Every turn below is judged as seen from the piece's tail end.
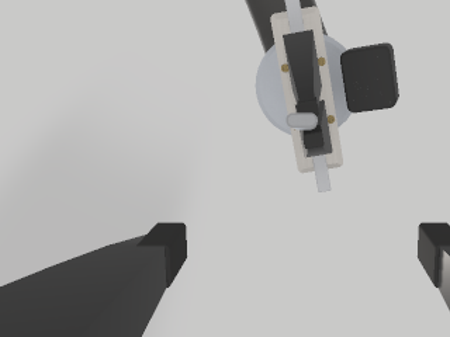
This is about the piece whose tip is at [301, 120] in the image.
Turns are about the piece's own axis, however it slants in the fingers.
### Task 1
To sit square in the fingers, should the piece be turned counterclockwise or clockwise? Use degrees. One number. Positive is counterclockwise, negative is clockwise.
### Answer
-10
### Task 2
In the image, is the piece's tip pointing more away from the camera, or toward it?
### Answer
toward
